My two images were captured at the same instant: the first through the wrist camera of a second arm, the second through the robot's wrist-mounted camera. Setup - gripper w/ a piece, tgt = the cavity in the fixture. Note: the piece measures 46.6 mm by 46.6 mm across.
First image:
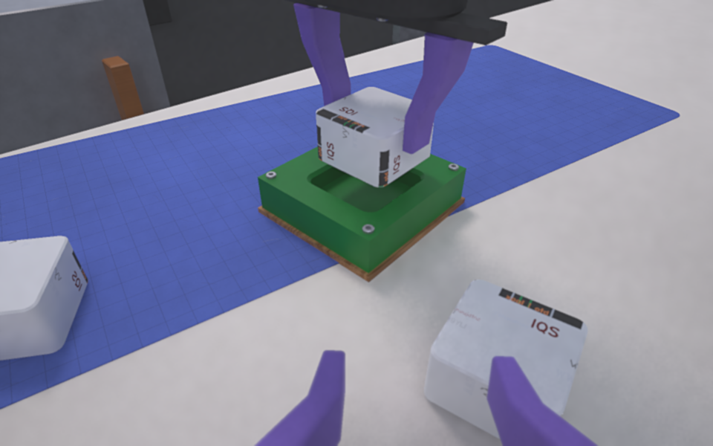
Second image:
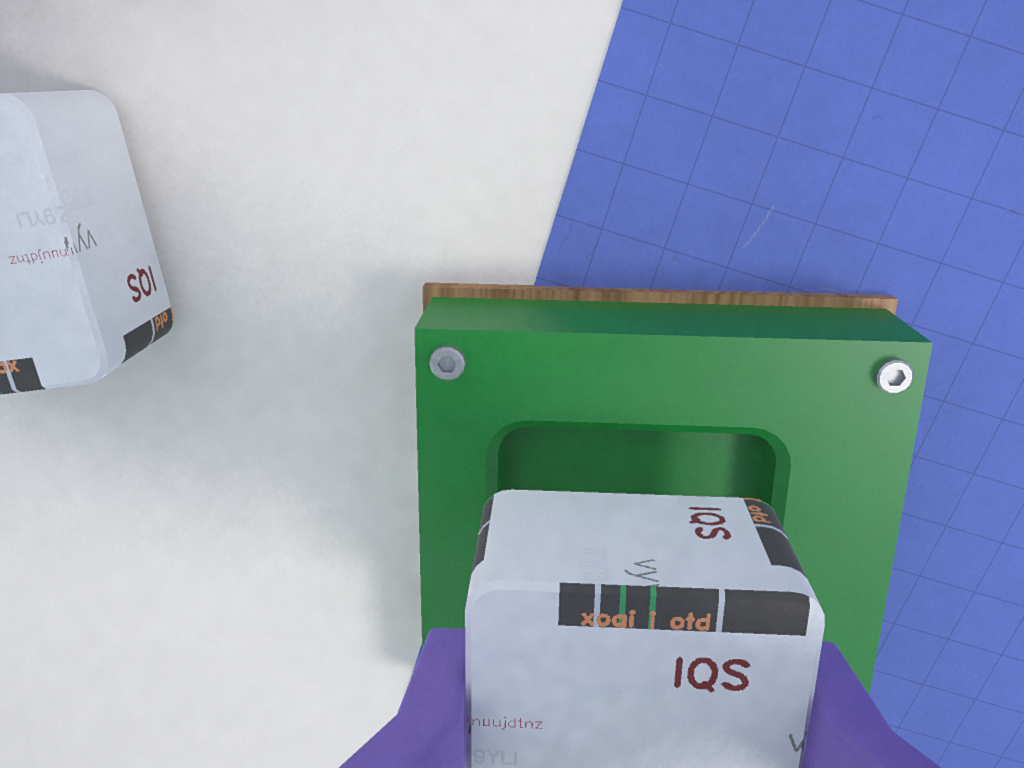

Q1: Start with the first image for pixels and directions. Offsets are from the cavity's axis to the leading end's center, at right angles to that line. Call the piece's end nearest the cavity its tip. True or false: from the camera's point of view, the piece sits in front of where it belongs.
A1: False

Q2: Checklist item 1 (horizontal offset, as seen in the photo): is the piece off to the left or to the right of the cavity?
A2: Right

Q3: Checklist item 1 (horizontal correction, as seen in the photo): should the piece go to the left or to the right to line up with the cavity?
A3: Left

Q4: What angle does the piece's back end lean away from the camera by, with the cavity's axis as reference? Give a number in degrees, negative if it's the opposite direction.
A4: 0

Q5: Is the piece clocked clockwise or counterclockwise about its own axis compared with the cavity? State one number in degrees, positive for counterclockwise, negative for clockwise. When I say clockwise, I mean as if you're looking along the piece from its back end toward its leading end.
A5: 0

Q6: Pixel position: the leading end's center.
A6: (374, 157)

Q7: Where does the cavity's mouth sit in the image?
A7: (366, 176)

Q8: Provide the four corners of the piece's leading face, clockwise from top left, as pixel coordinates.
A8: (316, 158), (369, 130), (430, 155), (380, 189)

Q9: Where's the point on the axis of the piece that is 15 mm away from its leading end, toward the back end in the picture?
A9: (375, 132)

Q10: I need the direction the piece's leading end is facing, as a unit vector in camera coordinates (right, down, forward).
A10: [-0.01, 0.78, 0.62]

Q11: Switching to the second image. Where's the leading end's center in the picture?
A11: (621, 617)

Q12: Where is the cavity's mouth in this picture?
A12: (630, 559)

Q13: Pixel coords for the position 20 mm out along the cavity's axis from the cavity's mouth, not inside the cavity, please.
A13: (640, 625)

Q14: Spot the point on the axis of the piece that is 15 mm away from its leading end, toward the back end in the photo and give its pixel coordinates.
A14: (628, 675)

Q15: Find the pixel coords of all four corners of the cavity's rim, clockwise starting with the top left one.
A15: (497, 430), (782, 439), (752, 677), (495, 665)

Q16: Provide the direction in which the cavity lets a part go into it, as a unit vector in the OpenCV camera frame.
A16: [0.05, -0.33, 0.94]

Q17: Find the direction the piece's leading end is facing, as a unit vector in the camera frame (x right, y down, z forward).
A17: [0.05, -0.33, 0.94]

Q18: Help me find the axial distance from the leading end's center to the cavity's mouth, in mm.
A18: 11.8

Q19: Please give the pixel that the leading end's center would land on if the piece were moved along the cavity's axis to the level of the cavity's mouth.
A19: (617, 579)

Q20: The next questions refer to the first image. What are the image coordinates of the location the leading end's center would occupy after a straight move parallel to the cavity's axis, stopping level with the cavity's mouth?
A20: (373, 175)

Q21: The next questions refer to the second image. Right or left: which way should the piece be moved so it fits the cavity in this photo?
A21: right

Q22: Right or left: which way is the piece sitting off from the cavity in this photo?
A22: left
